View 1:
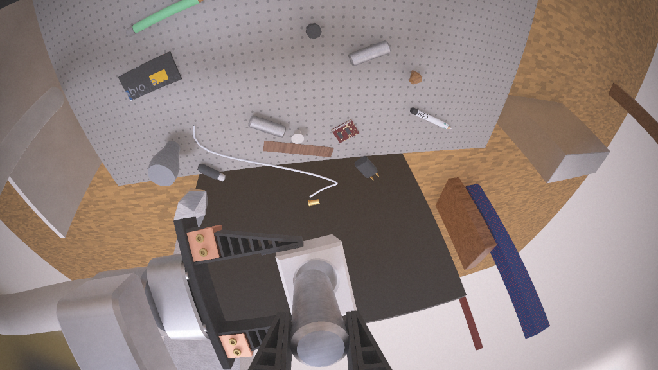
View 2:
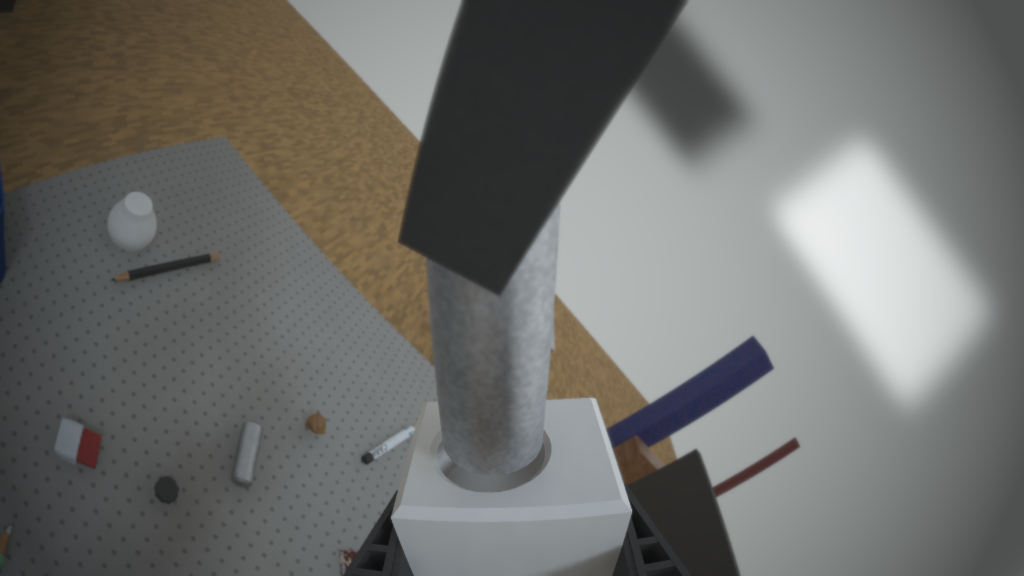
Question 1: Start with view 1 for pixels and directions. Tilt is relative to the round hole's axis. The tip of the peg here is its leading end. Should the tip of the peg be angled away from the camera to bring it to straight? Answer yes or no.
yes

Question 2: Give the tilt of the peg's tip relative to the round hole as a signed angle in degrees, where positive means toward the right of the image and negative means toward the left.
+4°

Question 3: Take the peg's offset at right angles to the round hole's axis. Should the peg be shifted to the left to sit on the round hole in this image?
No
